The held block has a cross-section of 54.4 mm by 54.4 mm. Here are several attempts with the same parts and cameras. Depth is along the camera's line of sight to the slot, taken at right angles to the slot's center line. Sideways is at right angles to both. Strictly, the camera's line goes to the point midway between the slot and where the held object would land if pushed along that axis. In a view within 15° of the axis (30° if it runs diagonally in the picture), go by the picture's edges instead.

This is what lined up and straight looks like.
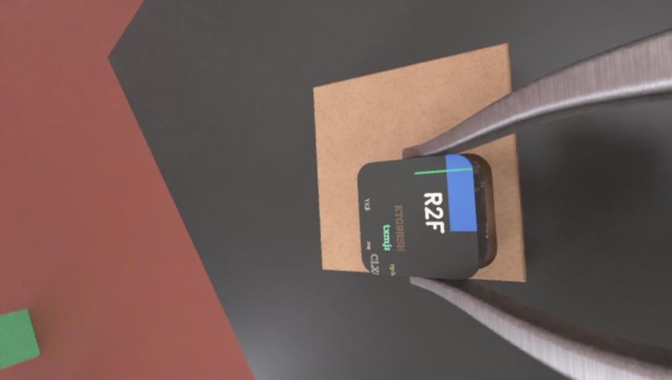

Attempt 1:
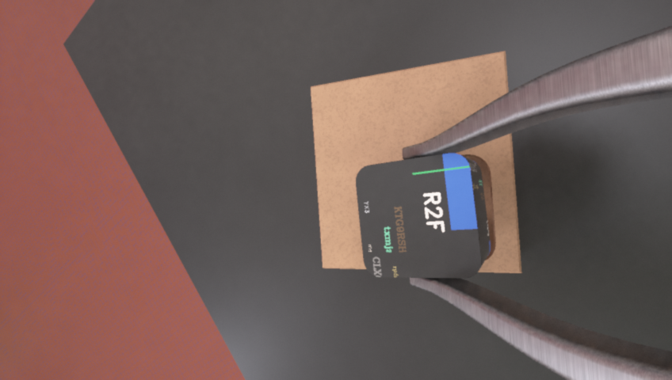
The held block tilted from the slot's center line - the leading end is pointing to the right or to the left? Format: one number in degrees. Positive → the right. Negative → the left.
7

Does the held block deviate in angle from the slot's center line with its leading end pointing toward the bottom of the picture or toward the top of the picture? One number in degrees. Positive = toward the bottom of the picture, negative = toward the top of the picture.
1

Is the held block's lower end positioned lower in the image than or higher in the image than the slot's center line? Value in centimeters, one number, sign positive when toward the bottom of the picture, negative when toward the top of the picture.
0.03

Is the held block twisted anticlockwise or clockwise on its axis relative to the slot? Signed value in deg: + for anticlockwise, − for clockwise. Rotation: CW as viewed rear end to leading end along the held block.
3
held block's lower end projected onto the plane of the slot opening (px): (435,210)
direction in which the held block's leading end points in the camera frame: [0.48, 0.01, 0.88]

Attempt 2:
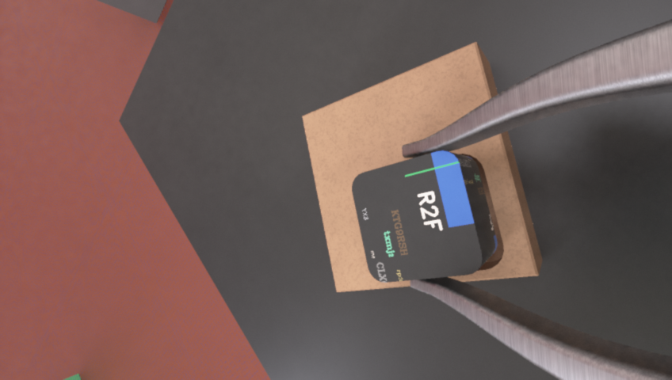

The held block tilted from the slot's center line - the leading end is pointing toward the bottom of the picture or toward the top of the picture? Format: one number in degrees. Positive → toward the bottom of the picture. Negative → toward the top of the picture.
0

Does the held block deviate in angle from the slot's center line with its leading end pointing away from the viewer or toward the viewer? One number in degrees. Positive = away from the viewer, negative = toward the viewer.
0

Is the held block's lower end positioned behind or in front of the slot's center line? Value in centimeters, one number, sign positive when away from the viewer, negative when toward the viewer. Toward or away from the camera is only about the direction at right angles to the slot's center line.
-0.17

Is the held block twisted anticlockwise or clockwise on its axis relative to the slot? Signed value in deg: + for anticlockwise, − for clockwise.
0
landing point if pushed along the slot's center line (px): (436,212)
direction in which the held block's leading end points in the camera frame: [0.54, -0.01, 0.84]

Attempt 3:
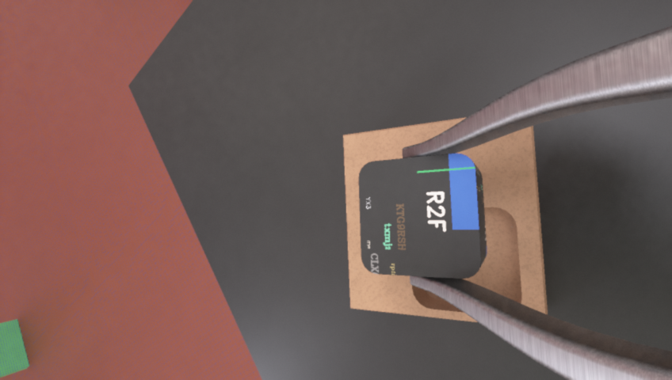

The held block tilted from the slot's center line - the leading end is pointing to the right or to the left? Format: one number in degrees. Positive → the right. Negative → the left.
-1

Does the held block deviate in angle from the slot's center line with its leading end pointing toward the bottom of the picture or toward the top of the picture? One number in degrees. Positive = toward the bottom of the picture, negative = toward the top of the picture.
2

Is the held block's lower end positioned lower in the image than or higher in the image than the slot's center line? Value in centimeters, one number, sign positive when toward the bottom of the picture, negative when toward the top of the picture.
-2.77

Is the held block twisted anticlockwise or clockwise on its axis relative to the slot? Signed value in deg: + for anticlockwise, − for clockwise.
0
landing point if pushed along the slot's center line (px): (441,213)
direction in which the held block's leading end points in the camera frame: [0.45, 0.07, 0.89]

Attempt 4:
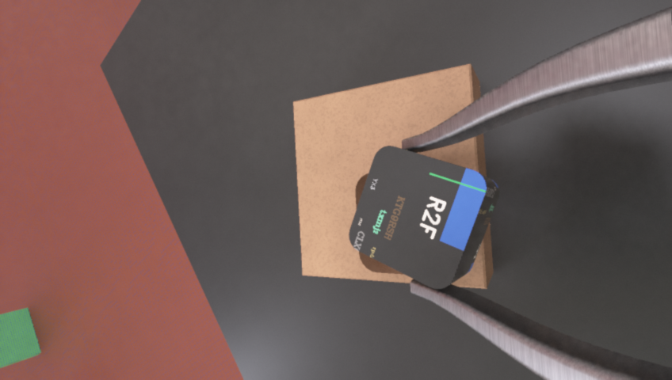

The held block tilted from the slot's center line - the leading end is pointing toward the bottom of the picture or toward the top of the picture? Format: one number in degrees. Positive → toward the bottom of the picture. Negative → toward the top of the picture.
5

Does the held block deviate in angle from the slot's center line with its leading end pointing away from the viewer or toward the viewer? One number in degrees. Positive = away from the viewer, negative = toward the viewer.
-2

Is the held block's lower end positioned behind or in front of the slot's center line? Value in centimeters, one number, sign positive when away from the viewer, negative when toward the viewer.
-2.05

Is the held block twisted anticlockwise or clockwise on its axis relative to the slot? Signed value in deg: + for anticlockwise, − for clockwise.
-22
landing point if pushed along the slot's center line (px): (437,213)
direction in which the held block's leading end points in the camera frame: [0.53, 0.08, 0.84]

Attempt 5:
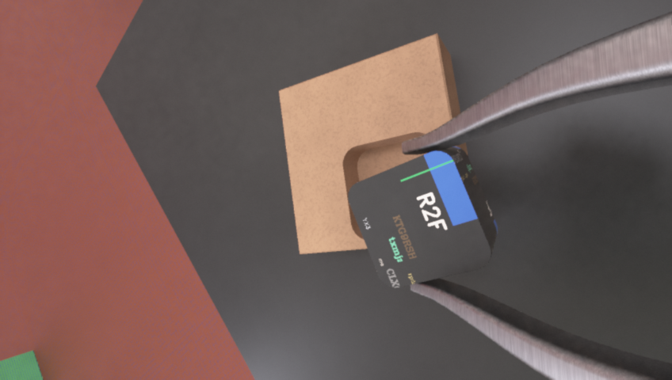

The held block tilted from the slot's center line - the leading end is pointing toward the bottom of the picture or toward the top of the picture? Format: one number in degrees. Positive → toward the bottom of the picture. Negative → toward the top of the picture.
-9

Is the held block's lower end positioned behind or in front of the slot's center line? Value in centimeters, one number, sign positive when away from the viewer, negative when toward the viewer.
-2.78

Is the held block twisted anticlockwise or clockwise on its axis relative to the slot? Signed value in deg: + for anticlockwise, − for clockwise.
11
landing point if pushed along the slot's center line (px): (437,205)
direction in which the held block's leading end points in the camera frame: [0.47, -0.14, 0.87]
